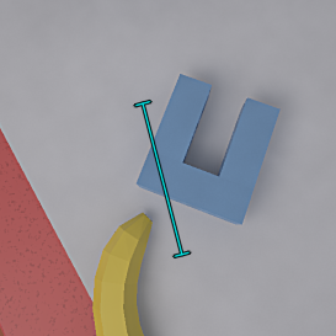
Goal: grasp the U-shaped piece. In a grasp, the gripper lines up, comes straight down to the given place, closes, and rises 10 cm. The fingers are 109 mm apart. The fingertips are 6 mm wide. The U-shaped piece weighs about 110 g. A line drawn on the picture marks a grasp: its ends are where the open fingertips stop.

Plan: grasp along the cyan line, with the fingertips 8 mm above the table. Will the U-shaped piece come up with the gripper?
No.
